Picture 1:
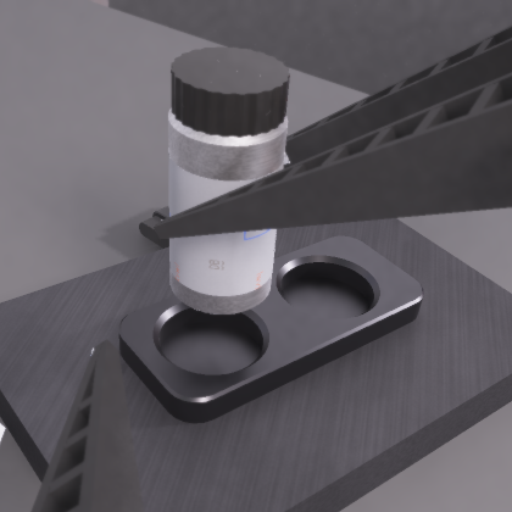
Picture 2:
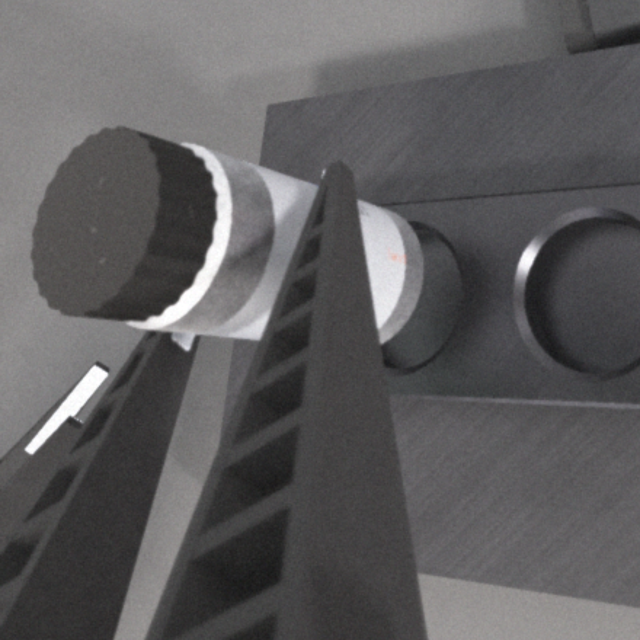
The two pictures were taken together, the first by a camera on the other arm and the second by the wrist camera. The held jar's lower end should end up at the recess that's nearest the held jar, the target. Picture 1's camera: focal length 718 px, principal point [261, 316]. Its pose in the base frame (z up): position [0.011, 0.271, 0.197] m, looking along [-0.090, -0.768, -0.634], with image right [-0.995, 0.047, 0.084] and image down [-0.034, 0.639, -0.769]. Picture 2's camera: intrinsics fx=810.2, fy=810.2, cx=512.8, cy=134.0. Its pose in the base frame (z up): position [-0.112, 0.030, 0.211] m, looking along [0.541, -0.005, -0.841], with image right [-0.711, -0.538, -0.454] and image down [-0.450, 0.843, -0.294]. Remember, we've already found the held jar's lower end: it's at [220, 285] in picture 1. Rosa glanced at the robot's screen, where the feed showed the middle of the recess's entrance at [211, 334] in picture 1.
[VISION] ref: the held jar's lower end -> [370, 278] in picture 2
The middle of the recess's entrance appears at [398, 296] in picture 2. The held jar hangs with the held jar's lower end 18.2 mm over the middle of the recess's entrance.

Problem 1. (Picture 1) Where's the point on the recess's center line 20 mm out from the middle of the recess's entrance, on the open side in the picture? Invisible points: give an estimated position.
[214, 288]
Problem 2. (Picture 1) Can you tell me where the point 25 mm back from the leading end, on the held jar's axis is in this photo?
[223, 224]
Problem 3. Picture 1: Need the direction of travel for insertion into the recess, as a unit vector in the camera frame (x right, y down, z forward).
[-0.08, 0.77, 0.63]
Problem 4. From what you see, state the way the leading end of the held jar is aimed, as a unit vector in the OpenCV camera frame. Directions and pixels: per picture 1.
[-0.07, 0.76, 0.65]
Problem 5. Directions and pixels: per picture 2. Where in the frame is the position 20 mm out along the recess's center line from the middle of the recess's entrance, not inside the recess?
[351, 286]
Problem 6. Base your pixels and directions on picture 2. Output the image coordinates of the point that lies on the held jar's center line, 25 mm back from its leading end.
[299, 262]
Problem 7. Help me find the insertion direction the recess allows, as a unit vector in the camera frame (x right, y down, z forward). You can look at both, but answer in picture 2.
[0.45, 0.29, 0.84]
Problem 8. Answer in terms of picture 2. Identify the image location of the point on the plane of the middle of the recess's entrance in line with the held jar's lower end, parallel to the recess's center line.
[411, 288]
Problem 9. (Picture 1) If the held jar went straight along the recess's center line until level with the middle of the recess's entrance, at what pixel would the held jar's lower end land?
[218, 326]
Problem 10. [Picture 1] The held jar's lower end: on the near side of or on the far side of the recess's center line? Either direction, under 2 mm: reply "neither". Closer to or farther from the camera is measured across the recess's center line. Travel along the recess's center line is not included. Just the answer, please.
Far side
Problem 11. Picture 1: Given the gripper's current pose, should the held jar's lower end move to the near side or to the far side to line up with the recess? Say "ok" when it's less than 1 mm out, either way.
Near side
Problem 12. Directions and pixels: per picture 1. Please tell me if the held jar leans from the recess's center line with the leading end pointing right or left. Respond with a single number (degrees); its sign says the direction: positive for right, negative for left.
1
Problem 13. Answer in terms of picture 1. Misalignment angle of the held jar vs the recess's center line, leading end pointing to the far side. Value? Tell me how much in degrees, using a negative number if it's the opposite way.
1
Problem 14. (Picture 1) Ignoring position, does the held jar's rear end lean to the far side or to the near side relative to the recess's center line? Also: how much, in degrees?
1° to the near side
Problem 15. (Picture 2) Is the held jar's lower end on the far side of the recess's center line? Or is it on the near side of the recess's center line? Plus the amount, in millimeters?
3.7 mm to the near side
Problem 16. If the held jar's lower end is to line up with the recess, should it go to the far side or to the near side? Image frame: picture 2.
Far side
